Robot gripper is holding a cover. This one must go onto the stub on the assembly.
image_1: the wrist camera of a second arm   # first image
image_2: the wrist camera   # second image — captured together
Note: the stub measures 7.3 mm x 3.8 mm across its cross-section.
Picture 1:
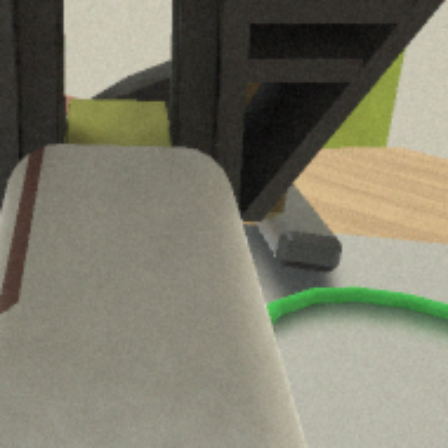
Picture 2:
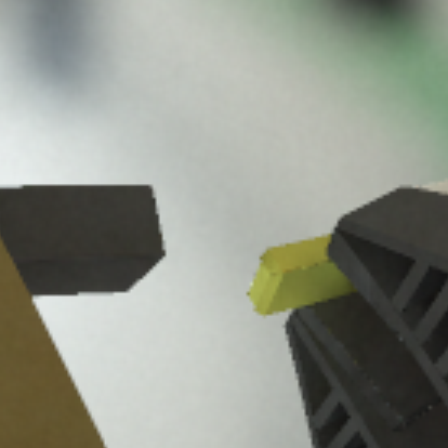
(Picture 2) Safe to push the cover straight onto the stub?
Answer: Not yet. Swing the cover's back end 9° toward the bottom of the picture, pivoting on its leading end. Twist it 23° counterclockwise, as seen from its back end. Move the cover 7 mm toward the bottom of the picture and 5 mm to the near side. Then push it straight on.
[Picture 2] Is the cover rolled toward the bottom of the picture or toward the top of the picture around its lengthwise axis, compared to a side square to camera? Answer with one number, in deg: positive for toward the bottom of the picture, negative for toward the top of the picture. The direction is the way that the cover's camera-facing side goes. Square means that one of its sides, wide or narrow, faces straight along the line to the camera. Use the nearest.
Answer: -21
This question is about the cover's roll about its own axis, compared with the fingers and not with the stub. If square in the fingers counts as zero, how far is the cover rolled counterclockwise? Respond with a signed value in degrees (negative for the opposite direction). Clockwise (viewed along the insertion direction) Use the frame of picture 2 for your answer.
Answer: -18
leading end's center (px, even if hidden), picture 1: (122, 190)
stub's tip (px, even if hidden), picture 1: (116, 121)
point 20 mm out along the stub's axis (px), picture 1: (115, 67)
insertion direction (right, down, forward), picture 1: [0.01, 0.27, -0.96]
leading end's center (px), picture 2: (140, 240)
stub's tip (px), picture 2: (258, 284)
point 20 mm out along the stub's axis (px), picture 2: (93, 322)
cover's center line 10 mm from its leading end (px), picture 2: (54, 242)
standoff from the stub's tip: 11 mm
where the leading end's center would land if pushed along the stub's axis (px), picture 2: (223, 223)
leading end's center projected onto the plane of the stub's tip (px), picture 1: (123, 231)
